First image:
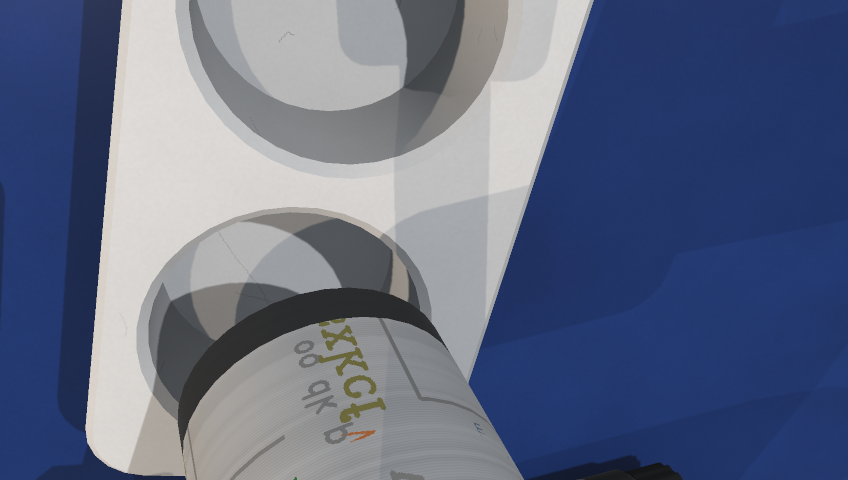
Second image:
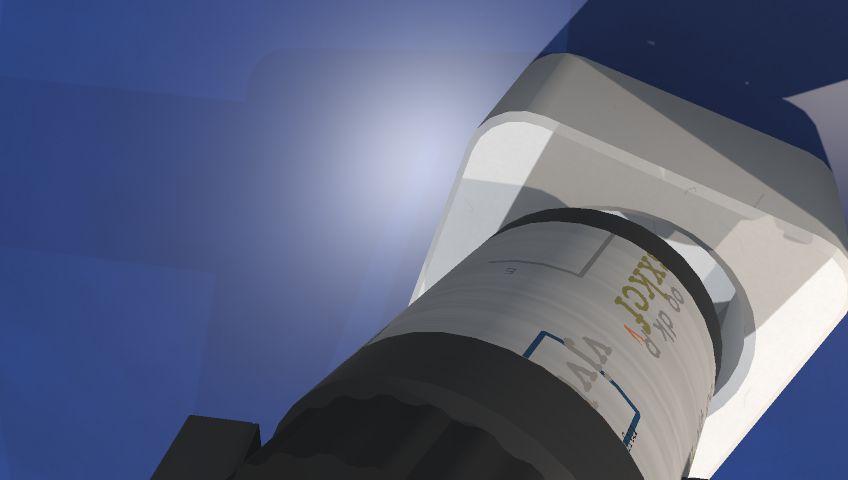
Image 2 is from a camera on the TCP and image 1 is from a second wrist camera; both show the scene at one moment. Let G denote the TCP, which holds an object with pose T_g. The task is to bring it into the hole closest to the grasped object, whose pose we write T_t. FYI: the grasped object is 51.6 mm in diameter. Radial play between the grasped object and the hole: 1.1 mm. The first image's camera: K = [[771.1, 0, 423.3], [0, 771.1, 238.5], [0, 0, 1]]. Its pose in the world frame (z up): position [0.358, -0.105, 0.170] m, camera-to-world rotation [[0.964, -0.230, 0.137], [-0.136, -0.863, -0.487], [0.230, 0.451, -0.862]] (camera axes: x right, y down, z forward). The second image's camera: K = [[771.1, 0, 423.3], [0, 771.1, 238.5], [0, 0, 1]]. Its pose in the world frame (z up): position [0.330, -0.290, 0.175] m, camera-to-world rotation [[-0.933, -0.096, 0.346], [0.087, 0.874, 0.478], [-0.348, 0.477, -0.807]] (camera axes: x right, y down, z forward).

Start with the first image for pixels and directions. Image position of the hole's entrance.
[290, 339]

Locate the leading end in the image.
[316, 390]

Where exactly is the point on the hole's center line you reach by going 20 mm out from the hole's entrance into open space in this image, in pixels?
[300, 403]

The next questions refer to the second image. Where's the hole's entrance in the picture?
[605, 329]

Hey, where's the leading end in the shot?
[584, 329]

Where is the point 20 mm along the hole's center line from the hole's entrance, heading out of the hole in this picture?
[588, 390]

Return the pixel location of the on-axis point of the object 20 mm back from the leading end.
[551, 378]

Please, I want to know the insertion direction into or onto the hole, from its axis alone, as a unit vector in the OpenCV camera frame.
[0.35, -0.48, 0.81]

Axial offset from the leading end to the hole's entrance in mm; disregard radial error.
10 mm

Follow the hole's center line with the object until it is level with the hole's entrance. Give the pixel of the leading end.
[592, 302]

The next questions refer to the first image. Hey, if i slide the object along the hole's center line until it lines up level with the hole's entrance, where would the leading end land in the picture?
[311, 360]

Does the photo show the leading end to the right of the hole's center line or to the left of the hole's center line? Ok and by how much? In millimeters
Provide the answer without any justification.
3 mm right

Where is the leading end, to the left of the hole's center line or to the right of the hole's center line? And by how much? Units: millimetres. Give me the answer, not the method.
3 mm right

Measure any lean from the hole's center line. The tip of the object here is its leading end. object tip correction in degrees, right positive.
7

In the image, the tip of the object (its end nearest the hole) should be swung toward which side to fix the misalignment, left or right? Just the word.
right

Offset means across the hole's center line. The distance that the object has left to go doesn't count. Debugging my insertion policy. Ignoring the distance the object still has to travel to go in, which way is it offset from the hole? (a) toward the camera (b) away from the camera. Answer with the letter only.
b

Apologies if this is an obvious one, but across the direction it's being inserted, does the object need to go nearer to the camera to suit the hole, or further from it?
nearer

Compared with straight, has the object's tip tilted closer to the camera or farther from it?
Closer to the camera.

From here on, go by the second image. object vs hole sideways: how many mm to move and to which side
4 mm, right

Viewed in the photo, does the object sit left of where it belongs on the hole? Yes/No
Yes

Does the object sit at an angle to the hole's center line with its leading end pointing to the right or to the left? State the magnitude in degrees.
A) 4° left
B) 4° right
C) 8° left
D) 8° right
D

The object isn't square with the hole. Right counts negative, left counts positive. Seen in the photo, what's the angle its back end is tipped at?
8°
